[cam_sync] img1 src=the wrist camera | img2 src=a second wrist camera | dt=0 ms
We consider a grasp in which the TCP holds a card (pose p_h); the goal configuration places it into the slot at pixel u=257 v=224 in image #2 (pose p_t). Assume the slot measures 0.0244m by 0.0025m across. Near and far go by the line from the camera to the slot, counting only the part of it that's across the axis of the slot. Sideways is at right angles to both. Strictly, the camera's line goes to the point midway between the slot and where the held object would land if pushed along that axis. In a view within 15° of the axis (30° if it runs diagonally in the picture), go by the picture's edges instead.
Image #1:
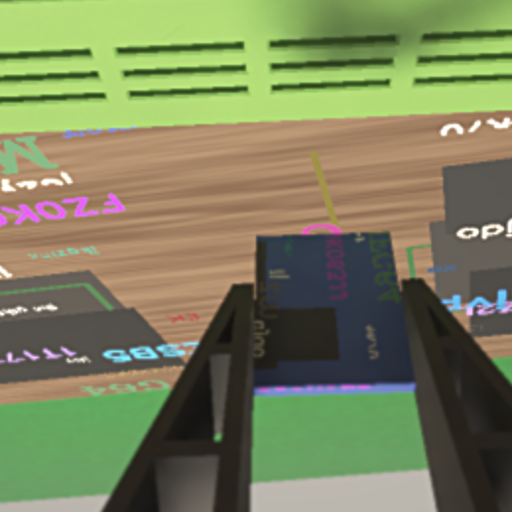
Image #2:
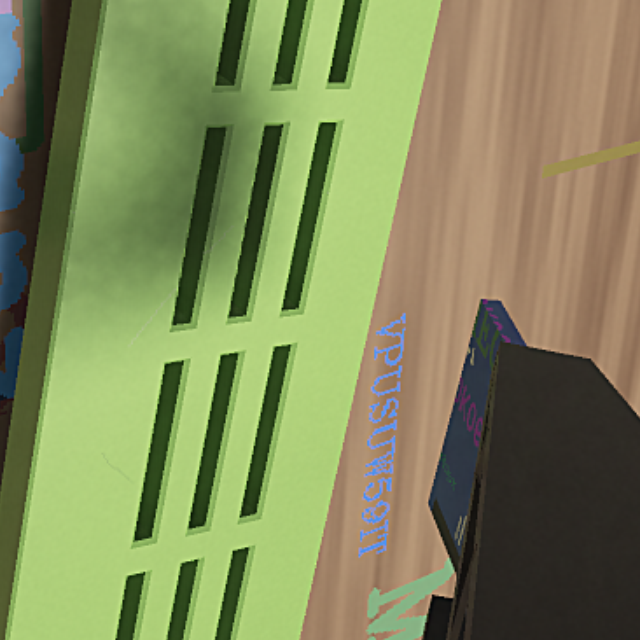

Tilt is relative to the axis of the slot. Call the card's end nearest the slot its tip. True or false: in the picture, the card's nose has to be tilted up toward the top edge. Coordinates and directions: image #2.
False

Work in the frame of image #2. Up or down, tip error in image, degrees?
Up 14°

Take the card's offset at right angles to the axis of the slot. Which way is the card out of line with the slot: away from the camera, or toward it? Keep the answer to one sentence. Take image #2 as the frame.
It is out of line away from the camera.

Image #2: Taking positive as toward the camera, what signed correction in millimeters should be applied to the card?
+6.9 mm

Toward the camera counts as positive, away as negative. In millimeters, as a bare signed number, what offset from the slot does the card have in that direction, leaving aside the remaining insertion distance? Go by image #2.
-6.9

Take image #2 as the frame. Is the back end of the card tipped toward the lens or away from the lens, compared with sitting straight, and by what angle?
Toward the lens, 17°

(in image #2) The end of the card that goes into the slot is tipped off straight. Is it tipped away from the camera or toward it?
away

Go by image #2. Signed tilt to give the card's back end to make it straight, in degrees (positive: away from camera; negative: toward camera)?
+17°
